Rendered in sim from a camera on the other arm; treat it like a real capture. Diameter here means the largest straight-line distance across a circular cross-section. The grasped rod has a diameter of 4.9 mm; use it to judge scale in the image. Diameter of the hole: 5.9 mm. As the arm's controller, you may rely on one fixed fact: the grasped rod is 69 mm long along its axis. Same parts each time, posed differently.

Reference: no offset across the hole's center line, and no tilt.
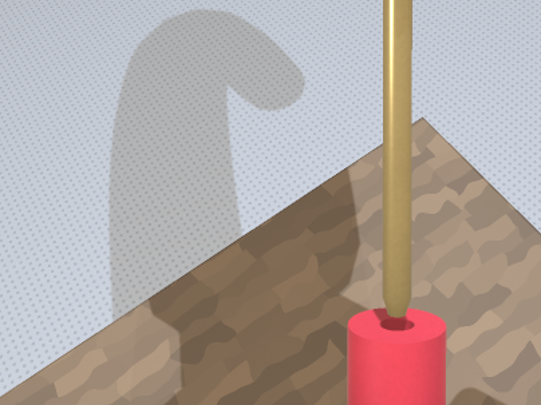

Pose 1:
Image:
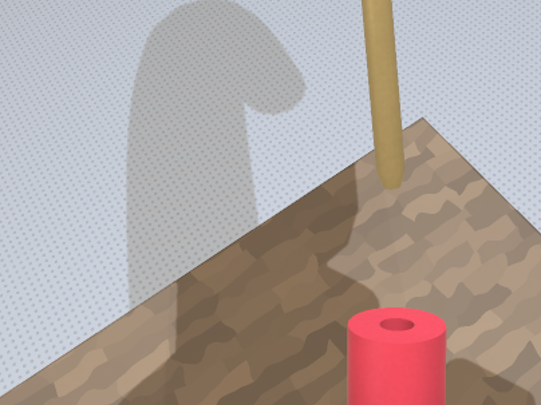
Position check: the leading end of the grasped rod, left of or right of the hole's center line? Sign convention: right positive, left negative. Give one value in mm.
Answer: -0.8
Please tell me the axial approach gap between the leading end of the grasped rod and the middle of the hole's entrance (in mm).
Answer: 23.4 mm

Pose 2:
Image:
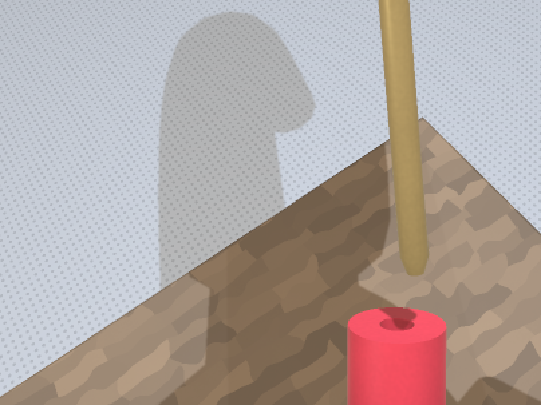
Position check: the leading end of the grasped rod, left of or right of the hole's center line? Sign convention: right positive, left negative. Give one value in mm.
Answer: +3.1
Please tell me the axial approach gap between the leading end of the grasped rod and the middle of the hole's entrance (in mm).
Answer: 9.5 mm

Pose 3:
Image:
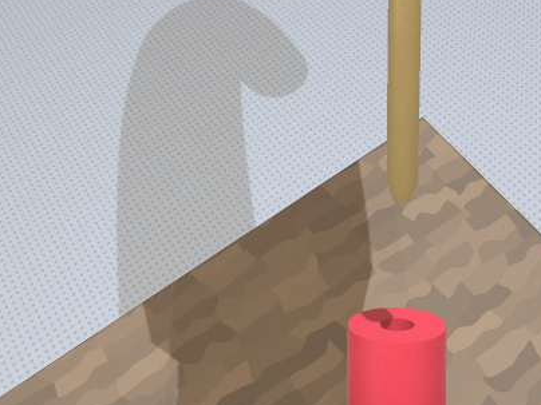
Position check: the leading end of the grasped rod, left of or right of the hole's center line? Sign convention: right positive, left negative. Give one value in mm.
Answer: +0.8
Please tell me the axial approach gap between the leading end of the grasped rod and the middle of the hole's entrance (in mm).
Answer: 23.4 mm

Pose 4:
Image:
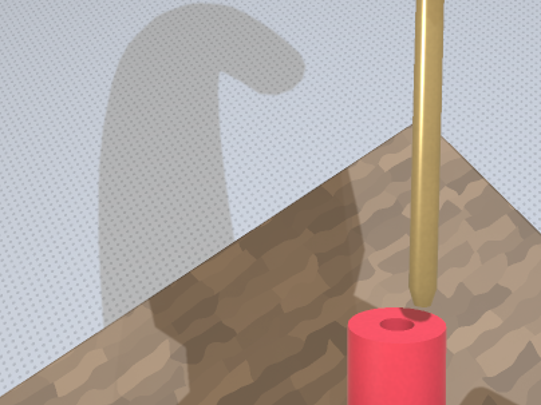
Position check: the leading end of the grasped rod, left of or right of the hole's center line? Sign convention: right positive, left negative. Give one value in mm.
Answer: +4.3
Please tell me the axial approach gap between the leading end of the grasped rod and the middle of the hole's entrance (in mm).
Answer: 3.0 mm

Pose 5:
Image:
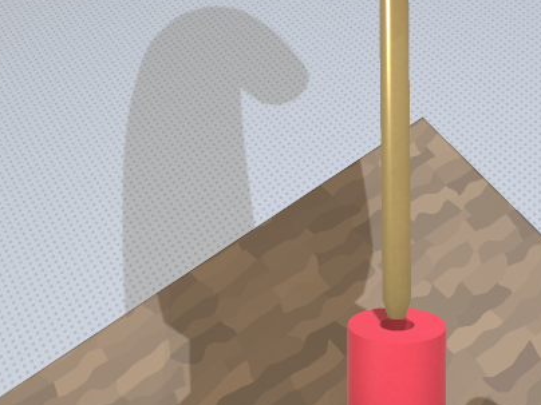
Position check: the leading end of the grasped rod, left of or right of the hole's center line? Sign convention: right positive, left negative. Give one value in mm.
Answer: 0.0
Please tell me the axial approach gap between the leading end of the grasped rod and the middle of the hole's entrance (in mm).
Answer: 1.4 mm

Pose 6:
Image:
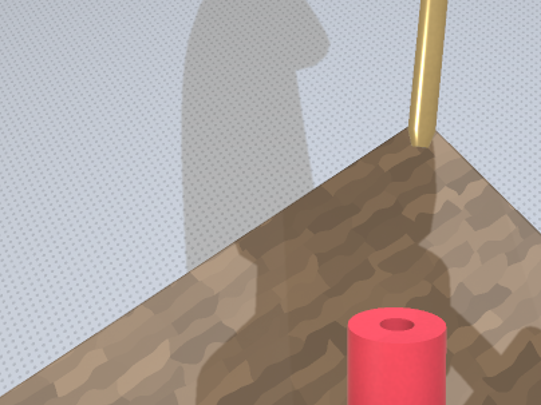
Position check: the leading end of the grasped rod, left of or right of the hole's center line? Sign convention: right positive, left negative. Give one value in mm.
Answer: +3.9
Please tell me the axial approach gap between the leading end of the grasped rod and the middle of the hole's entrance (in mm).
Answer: 29.0 mm

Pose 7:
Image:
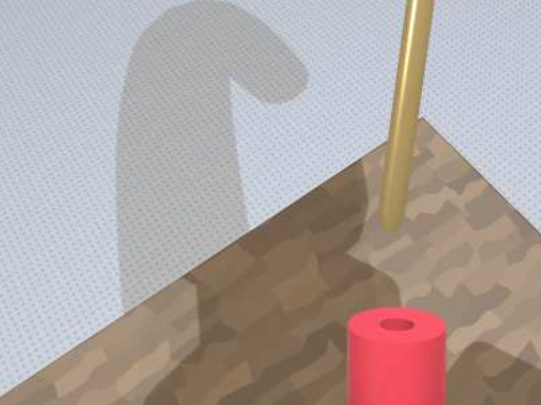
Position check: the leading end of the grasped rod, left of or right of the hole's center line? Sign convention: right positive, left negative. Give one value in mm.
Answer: -1.4
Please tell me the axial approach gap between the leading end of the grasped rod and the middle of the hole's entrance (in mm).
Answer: 13.7 mm
